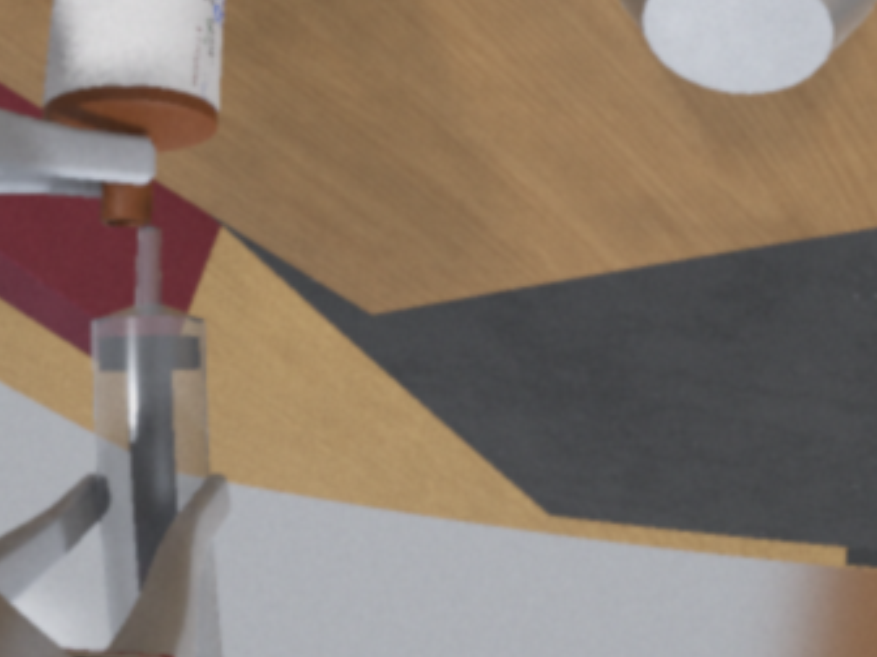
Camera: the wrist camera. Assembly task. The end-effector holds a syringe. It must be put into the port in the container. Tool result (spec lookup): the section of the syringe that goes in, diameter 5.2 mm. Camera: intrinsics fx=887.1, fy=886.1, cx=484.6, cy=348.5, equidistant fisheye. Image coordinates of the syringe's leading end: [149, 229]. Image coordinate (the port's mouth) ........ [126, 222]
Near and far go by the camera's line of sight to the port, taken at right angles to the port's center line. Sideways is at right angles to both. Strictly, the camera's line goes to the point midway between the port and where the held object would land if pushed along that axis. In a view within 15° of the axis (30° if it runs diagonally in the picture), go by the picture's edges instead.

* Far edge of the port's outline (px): [126, 226]
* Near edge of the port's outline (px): [125, 219]
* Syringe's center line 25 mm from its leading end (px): [149, 358]
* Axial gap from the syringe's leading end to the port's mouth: 0.0011 m

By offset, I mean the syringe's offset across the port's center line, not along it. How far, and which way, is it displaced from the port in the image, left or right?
4.7 mm right

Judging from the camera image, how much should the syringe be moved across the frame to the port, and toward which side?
4.7 mm toward the left

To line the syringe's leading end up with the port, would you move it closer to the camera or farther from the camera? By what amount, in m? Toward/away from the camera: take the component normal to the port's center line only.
Unclear from this view: probably between 0.0060 m closer and 0.0060 m farther. I'd look again from closer, or from another side.
